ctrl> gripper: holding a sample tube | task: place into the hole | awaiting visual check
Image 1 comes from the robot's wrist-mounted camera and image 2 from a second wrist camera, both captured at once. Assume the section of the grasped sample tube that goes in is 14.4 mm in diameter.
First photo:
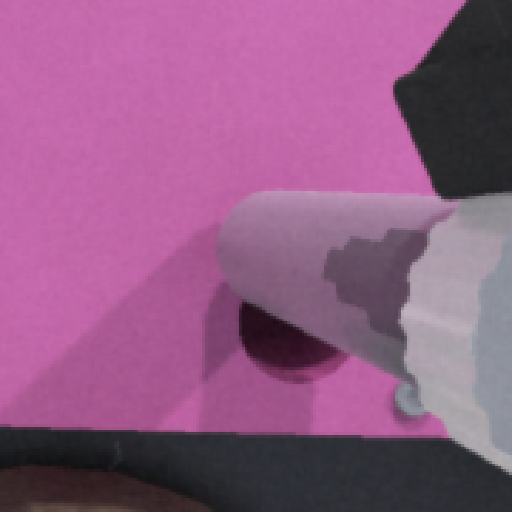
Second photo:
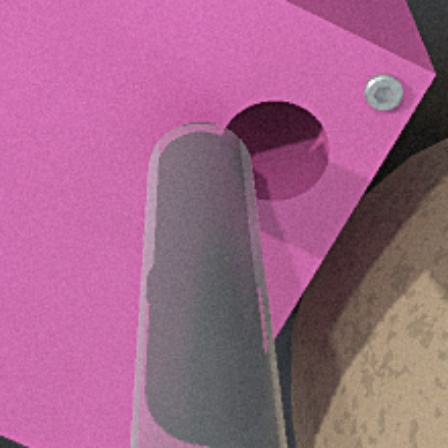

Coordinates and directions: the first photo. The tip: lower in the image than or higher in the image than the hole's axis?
higher
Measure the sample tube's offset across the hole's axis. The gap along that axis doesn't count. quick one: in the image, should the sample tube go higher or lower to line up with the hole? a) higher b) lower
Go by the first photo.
b
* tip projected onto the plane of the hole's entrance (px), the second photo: (200, 149)
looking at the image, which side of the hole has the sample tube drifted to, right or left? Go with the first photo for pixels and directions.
left
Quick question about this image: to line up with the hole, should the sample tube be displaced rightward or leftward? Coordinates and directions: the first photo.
It should be displaced rightward.
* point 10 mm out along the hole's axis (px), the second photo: (277, 187)
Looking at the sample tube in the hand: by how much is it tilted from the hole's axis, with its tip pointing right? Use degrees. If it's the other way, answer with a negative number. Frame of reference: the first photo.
-4.0
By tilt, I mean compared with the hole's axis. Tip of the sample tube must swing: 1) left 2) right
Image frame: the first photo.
2
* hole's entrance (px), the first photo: (300, 322)
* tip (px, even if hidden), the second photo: (200, 167)
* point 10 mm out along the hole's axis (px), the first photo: (313, 332)
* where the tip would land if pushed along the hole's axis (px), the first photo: (268, 246)
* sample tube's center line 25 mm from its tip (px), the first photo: (323, 261)
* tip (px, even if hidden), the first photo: (273, 248)
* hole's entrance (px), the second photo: (274, 151)
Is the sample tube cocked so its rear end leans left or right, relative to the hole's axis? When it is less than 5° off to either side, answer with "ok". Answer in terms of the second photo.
ok
